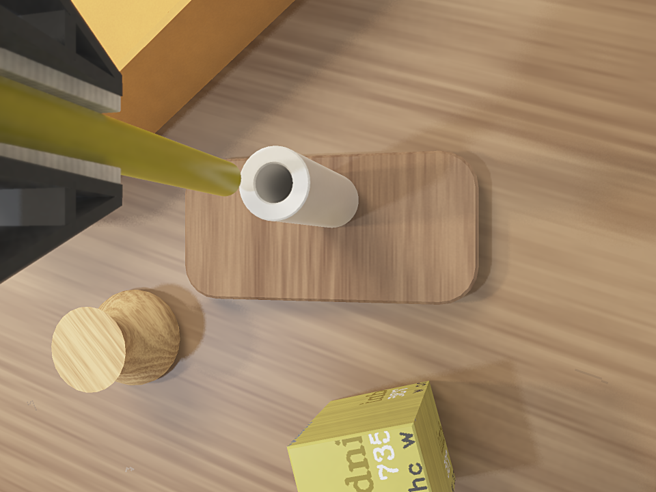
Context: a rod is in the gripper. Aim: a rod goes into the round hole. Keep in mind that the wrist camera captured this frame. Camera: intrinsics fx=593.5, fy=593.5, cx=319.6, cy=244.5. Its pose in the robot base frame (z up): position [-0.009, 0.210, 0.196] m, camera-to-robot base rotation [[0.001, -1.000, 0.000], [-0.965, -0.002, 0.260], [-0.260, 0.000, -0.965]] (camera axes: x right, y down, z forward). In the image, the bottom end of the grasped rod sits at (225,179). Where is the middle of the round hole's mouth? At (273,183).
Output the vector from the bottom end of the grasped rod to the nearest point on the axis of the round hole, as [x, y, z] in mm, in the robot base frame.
[-0.5, -9.2, 0.0]
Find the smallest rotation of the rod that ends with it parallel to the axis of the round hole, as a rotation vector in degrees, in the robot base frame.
[-3, 0, 0]
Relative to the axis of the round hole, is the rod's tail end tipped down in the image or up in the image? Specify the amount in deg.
1° up
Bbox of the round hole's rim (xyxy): [254, 163, 292, 203]
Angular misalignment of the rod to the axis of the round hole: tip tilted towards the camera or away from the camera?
Away
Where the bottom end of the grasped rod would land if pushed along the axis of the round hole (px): (236,182)
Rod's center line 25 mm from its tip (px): (176,164)
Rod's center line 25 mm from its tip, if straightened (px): (170,164)
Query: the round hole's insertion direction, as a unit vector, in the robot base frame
[0.00, 0.00, -1.00]
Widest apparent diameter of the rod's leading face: 29 px
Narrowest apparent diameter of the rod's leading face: 27 px
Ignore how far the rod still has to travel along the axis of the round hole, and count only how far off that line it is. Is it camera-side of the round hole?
No.
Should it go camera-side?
Yes.
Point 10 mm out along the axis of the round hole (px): (258,178)
